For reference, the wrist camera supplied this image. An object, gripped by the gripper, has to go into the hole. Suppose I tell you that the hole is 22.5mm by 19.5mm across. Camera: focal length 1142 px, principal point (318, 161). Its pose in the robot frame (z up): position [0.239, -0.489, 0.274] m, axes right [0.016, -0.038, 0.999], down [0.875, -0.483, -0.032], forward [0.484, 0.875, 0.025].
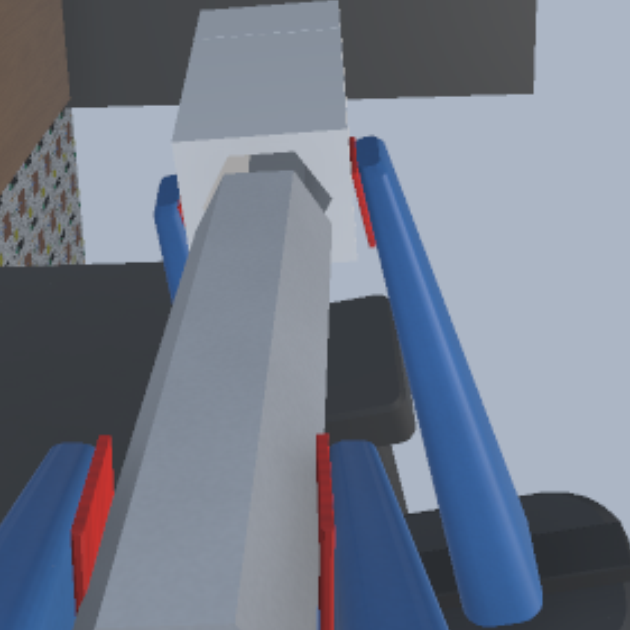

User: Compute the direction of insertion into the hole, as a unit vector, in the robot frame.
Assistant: [0.00, 1.00, 0.03]
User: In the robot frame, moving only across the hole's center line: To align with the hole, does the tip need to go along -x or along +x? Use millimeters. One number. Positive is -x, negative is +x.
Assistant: -2.2
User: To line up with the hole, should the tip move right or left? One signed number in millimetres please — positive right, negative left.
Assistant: 0.3
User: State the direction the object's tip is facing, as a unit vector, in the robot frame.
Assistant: [0.14, 0.99, 0.06]
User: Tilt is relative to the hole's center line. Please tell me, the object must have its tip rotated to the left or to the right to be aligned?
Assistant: To the left.
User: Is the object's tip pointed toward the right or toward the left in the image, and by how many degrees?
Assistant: Toward the right, 2.6°
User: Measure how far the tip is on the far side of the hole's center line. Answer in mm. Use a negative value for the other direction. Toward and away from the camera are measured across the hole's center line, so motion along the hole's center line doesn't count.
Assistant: -2.2
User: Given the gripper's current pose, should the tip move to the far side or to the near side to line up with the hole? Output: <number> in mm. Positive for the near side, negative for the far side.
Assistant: -2.2
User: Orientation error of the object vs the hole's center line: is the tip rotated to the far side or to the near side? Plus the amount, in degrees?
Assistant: 8.0° to the far side
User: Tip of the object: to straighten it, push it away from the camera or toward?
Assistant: Toward
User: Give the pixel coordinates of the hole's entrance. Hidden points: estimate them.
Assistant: (267, 203)
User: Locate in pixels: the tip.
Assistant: (263, 227)
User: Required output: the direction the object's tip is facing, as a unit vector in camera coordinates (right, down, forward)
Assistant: [0.03, -0.35, 0.93]
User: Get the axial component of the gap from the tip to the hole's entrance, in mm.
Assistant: 11.1
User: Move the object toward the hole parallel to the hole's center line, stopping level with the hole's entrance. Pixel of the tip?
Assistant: (265, 192)
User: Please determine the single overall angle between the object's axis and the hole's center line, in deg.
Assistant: 8.4
